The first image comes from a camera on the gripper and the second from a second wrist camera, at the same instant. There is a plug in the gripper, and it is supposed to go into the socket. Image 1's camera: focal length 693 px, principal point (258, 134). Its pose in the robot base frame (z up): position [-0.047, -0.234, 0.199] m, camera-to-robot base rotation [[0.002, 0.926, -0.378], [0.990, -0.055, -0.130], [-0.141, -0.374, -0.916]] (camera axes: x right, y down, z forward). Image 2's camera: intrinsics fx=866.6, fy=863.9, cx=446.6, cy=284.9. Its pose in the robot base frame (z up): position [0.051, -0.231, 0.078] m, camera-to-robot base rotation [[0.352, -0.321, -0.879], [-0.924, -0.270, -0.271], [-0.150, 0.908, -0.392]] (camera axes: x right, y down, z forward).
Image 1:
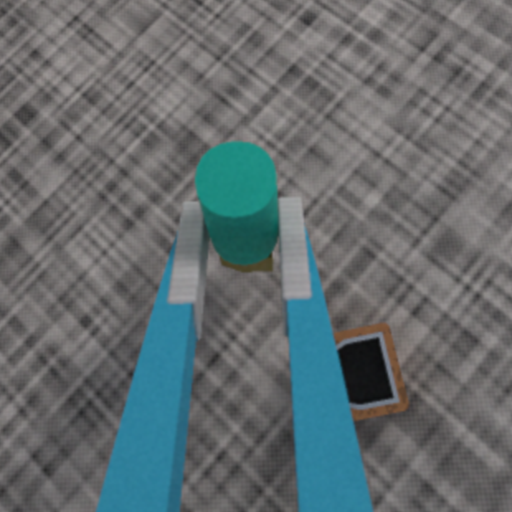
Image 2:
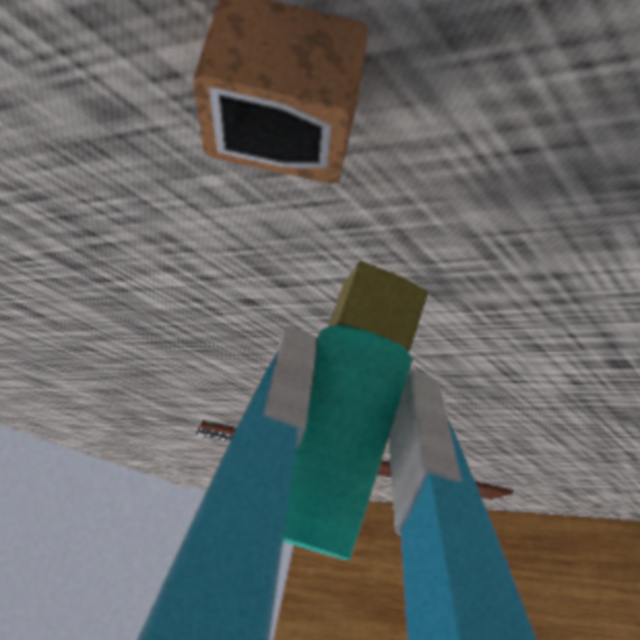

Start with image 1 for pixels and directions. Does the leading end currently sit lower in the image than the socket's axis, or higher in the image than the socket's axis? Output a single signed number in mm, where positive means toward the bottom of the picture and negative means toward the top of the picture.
-32.1
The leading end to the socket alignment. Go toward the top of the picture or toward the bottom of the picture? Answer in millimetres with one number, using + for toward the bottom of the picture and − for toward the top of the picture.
32.1
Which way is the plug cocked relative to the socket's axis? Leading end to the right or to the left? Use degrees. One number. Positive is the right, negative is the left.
-6
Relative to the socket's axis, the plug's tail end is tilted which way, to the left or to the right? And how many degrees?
Right, 6°
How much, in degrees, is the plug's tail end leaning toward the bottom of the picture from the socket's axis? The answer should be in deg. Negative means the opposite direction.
-4
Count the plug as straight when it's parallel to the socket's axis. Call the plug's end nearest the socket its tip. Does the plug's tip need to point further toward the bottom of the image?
No
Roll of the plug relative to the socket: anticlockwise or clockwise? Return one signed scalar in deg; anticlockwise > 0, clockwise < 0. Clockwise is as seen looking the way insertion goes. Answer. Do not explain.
-8
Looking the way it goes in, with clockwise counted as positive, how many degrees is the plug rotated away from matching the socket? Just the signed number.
+8
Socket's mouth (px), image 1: (358, 372)
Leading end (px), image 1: (247, 246)
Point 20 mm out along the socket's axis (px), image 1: (357, 367)
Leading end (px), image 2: (386, 284)
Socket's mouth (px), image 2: (271, 134)
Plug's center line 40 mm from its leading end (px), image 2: (314, 501)
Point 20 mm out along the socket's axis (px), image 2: (236, 261)
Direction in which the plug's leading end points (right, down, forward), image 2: [0.27, -0.89, 0.35]
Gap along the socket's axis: 3.7 mm
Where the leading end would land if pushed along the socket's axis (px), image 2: (390, 266)
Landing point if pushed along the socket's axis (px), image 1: (249, 249)
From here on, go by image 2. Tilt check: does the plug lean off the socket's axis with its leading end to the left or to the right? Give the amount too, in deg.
Right, 7°
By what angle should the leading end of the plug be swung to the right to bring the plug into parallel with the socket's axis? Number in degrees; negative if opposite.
-7
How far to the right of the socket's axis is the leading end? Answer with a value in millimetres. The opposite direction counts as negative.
22.8
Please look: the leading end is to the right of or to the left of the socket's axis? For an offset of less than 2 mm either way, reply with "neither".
Right
